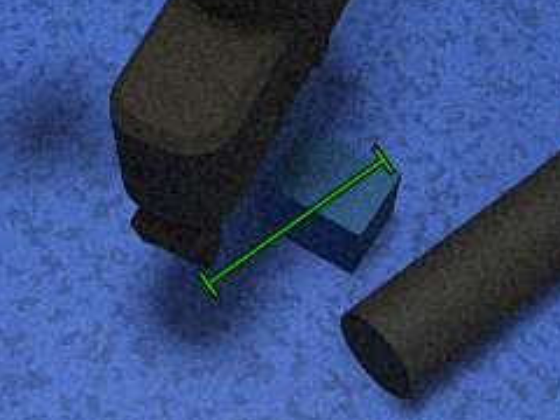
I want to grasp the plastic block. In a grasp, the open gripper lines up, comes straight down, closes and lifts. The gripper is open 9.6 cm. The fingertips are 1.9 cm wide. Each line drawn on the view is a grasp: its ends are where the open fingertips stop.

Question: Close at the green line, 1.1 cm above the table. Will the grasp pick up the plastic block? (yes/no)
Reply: yes
